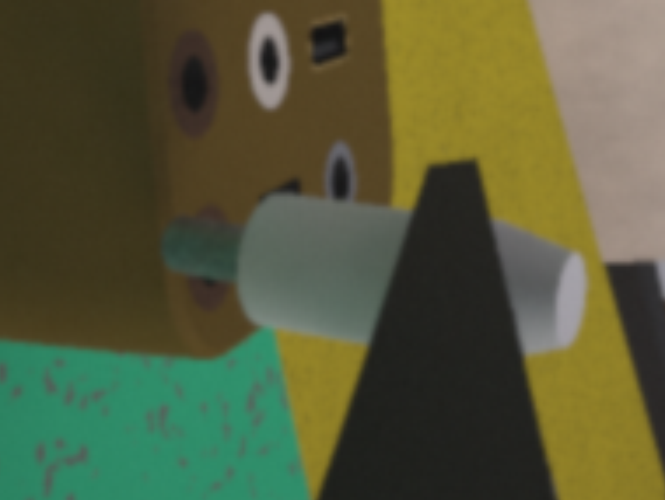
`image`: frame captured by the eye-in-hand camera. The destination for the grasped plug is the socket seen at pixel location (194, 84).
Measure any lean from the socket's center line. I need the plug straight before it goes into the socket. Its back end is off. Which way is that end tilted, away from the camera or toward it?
Toward the camera.
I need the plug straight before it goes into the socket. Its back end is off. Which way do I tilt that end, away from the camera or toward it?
Away from the camera.
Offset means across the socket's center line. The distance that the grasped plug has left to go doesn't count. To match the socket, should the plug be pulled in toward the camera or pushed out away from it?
Pushed out
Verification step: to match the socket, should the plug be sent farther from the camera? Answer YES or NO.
YES
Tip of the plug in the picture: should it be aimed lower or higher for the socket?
lower
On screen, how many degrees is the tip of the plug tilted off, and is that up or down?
6°, up
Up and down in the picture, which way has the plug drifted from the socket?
Down
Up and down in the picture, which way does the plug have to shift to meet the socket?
Up
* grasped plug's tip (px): [171, 242]
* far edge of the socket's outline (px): [207, 85]
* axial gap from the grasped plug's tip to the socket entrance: 0.1 cm
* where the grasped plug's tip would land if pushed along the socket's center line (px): [158, 241]
